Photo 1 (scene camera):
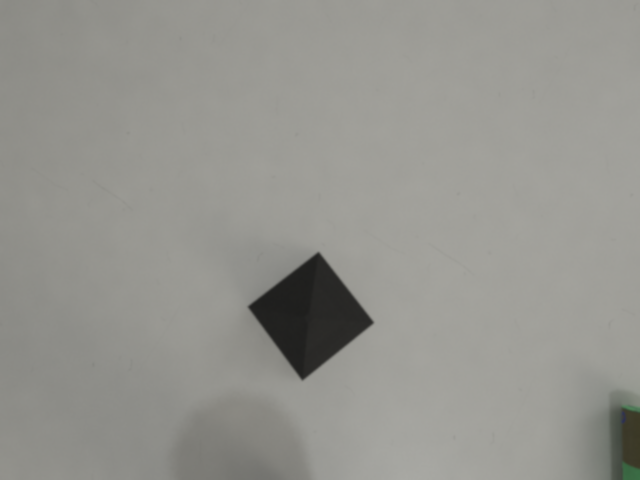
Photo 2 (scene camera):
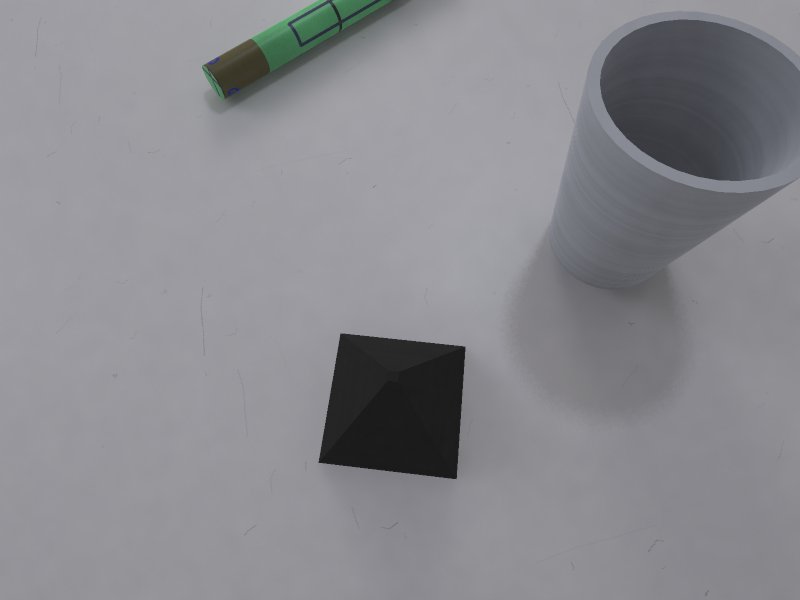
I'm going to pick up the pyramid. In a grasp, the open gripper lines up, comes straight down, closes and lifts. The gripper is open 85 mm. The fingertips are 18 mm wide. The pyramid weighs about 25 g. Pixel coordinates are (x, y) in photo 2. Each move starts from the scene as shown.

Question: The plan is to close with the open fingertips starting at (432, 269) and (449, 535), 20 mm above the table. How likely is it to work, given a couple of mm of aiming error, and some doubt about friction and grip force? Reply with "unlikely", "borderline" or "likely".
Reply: borderline

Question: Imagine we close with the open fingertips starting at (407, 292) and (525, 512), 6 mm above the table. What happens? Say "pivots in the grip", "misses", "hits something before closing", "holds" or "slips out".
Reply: slips out

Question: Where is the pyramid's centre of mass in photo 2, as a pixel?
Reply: (394, 396)
